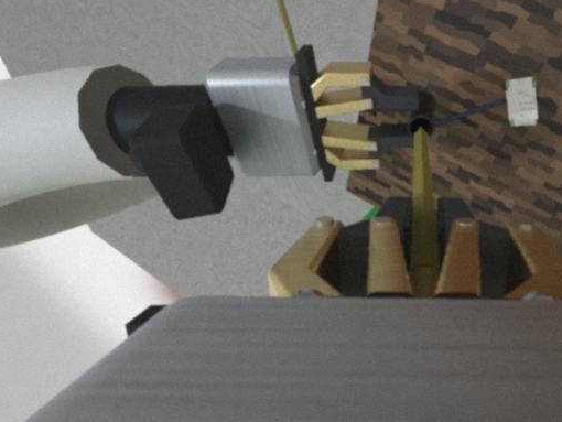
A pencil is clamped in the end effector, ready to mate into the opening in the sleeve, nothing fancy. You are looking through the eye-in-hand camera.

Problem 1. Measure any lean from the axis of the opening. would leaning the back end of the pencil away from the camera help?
yes

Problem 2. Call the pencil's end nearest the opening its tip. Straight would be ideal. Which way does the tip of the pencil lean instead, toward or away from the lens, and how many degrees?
Away from the lens, 11°
